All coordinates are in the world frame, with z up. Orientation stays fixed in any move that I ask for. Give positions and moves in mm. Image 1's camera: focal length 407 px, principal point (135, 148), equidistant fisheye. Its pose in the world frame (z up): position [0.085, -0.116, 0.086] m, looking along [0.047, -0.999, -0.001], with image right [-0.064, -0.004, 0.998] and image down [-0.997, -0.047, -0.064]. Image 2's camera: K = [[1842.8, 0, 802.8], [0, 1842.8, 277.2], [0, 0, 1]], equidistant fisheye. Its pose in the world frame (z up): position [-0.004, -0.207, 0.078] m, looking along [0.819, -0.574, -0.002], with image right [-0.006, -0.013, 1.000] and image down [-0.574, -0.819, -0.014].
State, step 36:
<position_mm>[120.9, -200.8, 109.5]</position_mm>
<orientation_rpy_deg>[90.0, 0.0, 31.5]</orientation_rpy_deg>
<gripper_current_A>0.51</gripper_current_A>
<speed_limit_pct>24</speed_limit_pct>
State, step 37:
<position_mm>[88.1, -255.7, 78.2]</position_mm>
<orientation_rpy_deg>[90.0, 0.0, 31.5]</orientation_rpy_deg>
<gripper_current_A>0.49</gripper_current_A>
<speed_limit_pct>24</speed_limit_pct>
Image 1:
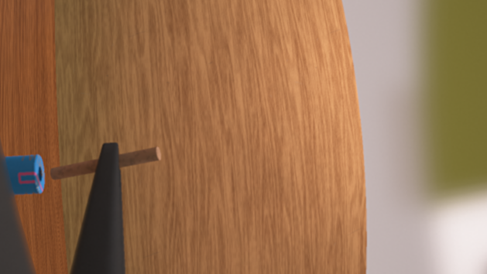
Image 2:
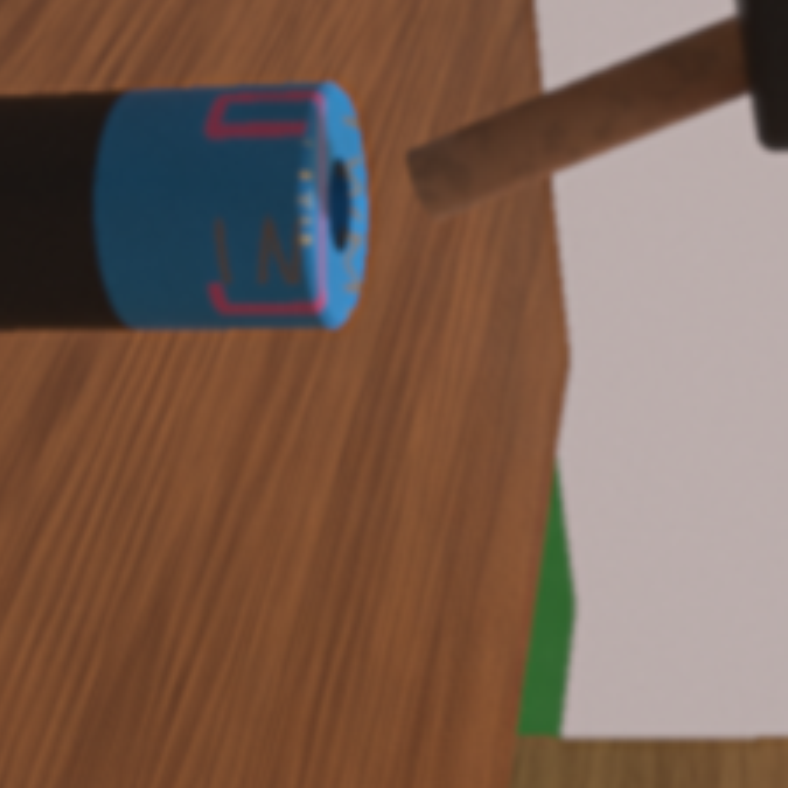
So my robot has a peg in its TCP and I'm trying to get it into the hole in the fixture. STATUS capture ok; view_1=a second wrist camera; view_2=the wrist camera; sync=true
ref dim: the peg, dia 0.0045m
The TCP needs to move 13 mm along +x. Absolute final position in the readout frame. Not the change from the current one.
[101.1, -255.7, 78.2]

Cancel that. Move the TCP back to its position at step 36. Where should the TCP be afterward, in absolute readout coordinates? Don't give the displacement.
[120.9, -200.8, 109.5]

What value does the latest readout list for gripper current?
0.49 A
